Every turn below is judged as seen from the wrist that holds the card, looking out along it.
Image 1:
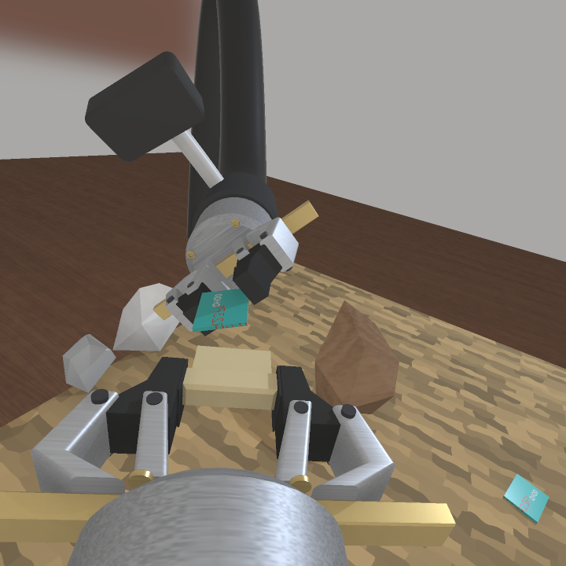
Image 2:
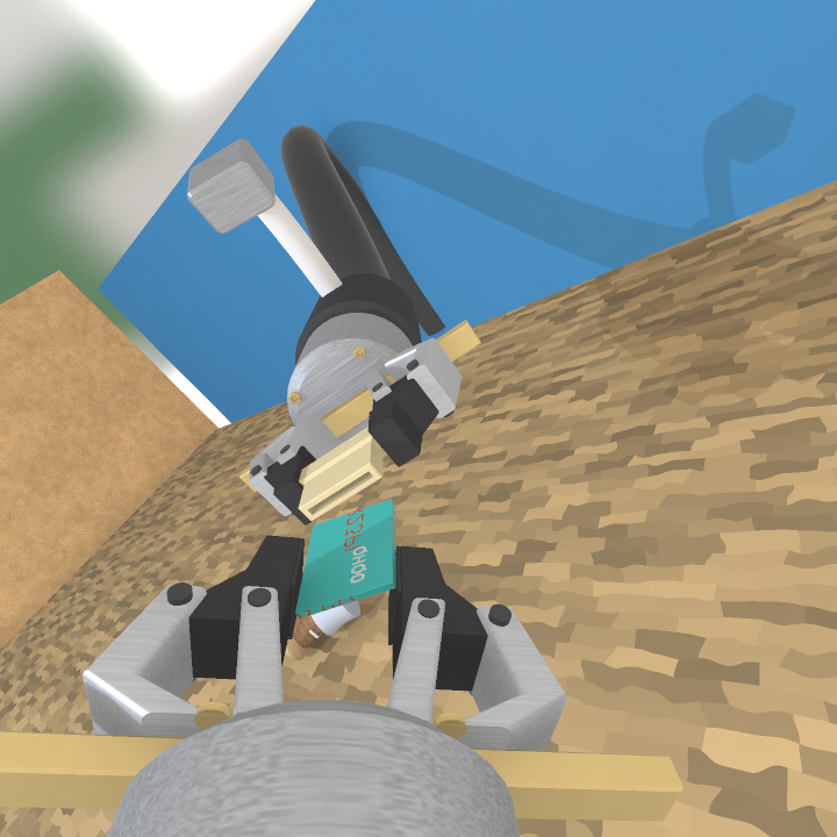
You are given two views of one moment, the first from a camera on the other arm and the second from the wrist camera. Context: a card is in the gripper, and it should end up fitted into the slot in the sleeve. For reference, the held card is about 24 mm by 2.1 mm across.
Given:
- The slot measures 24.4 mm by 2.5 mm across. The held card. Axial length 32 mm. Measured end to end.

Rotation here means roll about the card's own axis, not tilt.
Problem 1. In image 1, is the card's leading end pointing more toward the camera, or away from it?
Toward

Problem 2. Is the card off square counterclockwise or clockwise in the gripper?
Counterclockwise
